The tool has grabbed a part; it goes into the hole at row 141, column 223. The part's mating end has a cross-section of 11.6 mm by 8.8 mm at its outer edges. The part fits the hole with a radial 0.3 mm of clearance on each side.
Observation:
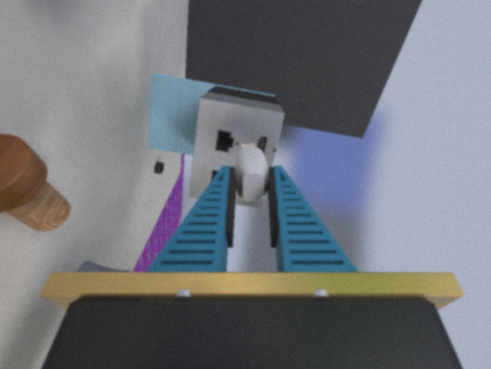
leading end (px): (247, 154)
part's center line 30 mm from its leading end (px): (252, 180)
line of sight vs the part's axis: 20 deg
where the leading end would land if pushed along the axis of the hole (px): (248, 137)
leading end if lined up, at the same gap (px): (216, 159)

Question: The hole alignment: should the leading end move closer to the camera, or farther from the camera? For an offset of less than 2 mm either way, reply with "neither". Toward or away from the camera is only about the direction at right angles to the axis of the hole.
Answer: farther

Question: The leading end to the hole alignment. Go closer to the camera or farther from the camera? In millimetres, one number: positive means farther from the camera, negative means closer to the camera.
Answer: 5.9

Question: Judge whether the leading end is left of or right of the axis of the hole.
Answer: right

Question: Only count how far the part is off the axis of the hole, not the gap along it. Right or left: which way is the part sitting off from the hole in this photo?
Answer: right

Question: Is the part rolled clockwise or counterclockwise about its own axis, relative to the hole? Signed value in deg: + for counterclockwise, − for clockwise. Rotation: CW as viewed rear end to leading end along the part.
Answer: 10

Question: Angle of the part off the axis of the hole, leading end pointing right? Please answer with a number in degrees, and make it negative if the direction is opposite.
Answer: -4

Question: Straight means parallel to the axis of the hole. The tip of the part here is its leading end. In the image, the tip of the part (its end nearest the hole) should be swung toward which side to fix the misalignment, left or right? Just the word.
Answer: right
